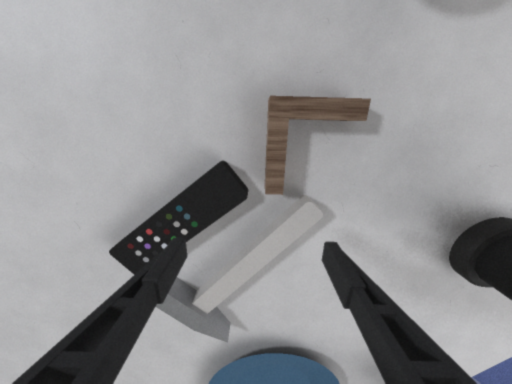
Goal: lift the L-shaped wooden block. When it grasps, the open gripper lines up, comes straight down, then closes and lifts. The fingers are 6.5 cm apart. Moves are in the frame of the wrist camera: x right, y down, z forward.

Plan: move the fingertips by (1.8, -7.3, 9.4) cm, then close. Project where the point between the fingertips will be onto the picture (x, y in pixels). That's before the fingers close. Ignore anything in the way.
(274, 144)

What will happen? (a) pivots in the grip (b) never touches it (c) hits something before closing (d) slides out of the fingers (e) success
e
